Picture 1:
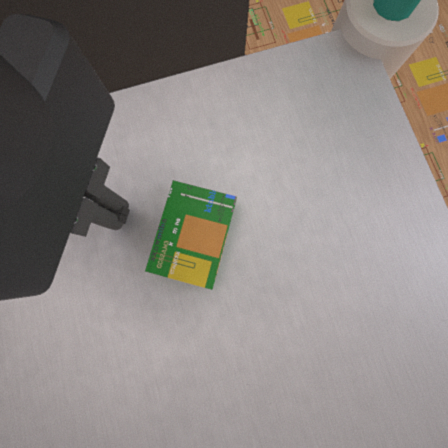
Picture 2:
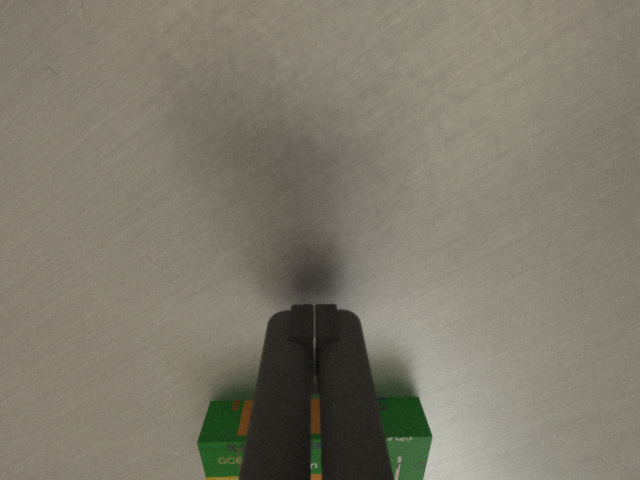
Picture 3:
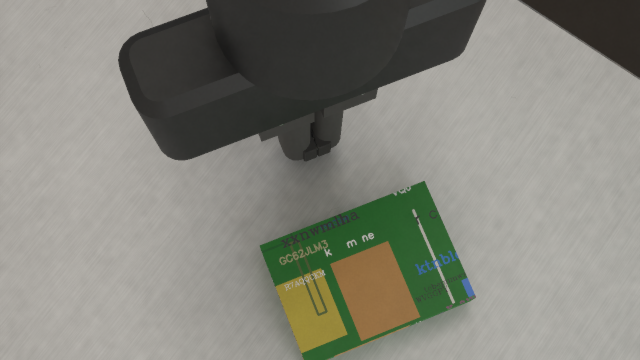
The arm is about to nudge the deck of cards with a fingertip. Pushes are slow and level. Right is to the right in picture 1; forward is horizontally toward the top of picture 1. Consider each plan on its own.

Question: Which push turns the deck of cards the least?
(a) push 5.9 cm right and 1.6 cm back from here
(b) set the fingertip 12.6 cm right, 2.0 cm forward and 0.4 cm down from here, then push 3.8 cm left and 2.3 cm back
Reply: (a)
